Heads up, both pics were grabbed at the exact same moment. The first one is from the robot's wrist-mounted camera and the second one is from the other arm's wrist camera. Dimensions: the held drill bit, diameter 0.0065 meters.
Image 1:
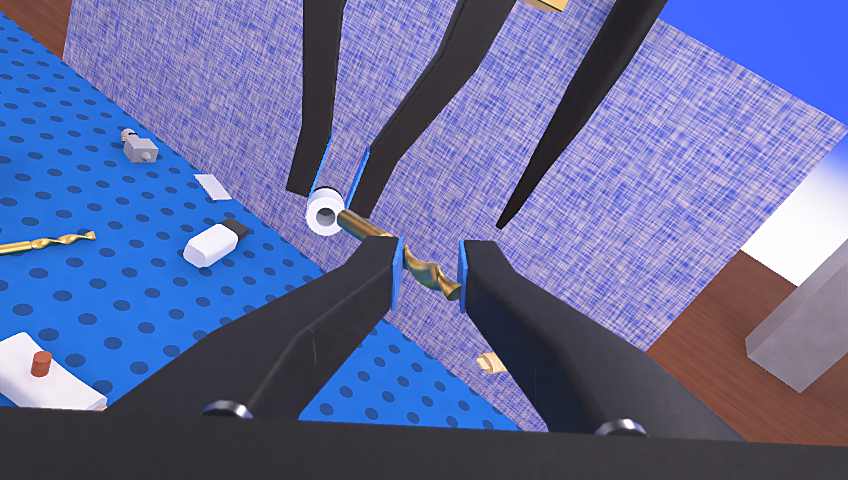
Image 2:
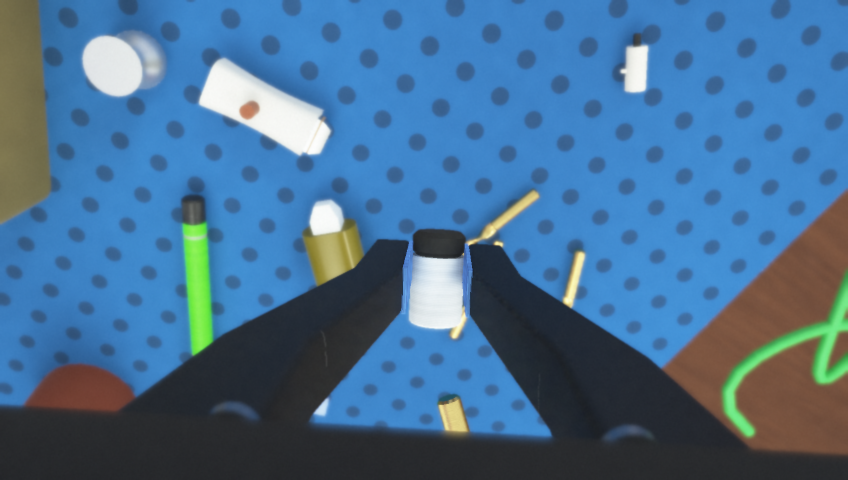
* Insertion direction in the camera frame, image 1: [-0.17, -0.27, 0.95]
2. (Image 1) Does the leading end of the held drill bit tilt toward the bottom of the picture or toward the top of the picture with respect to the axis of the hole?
Up
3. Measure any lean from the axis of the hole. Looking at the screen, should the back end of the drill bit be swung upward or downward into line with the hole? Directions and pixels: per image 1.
upward
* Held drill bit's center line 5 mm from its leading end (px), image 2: (453,415)
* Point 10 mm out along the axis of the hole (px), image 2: (433,357)
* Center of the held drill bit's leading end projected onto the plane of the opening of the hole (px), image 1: (343,206)
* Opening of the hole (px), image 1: (325,217)
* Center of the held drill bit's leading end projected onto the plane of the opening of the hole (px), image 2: (451,328)
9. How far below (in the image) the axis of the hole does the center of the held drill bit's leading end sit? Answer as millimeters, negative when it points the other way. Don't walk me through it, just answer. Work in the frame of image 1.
-3.8
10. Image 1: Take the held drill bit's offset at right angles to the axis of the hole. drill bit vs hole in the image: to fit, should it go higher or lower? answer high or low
low
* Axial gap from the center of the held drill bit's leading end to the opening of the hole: 18.8 mm
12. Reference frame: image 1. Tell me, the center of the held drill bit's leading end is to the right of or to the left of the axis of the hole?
Right
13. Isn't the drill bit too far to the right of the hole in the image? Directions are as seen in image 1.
Yes
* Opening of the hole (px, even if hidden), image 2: (434,321)
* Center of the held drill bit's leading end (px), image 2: (447,397)
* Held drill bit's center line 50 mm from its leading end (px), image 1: (418,266)
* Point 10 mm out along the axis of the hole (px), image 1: (325,223)
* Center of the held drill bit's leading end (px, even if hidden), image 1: (345,218)
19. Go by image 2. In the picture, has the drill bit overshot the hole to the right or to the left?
It has overshot to the right.
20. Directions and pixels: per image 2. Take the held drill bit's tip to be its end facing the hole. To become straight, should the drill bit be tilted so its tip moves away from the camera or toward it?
It should be tilted so its tip moves toward the camera.
